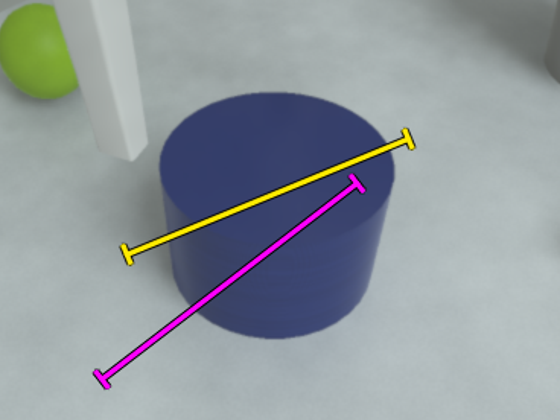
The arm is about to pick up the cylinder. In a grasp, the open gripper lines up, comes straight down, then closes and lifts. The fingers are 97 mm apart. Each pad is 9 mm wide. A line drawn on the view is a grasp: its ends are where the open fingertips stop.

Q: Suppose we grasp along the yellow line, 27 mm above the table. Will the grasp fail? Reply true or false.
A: false
